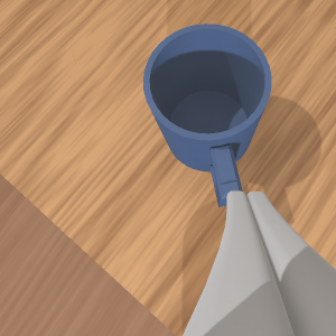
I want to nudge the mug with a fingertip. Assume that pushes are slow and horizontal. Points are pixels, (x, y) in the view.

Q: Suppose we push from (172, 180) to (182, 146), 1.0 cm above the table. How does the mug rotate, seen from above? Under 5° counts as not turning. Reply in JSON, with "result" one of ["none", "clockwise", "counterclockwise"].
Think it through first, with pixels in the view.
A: In the view, it goes mostly up.
The center of mass is at (210, 119). Projected to the push's height, it's at (210, 132).
The push's line passes left of the center of mass.
Pushing up, left of the center of mass, turns it clockwise.
Answer: {"result": "clockwise"}
